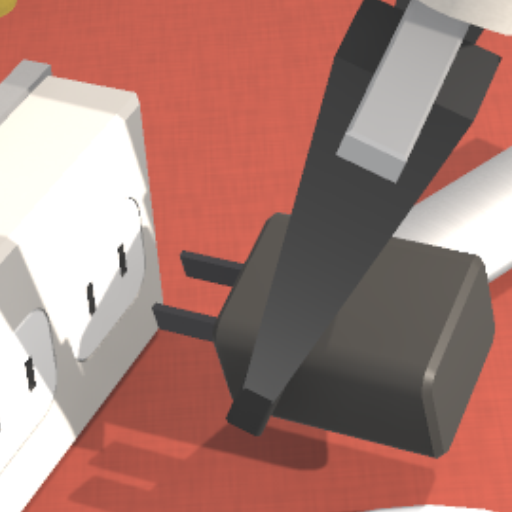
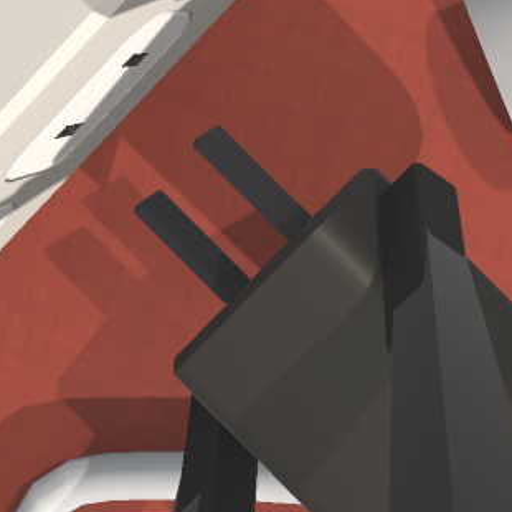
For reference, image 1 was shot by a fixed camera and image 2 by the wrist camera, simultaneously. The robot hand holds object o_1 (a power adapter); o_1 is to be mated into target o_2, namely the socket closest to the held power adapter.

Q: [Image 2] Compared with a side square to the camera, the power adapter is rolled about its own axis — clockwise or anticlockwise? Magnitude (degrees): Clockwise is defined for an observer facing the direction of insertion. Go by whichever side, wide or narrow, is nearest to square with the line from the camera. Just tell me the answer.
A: anticlockwise, 29 degrees

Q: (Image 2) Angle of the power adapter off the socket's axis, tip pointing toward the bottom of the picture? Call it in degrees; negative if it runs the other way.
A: 0

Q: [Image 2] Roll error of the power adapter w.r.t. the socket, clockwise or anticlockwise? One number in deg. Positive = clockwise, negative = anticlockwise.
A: -15

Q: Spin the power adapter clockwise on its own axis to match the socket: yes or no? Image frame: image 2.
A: yes
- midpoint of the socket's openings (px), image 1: (106, 279)
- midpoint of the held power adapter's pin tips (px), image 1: (169, 289)
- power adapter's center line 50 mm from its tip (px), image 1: (420, 348)
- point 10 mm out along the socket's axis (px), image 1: (153, 290)
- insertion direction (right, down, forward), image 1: [-0.90, -0.18, 0.40]
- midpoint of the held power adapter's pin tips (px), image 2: (174, 166)
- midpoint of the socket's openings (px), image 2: (102, 95)
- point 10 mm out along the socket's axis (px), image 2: (156, 150)
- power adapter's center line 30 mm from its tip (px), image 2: (342, 334)
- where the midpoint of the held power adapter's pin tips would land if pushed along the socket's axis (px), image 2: (101, 93)
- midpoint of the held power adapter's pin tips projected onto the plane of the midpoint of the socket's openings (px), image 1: (107, 274)

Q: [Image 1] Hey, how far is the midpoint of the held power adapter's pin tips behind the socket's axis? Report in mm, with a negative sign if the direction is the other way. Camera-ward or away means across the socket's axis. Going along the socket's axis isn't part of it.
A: -0.4
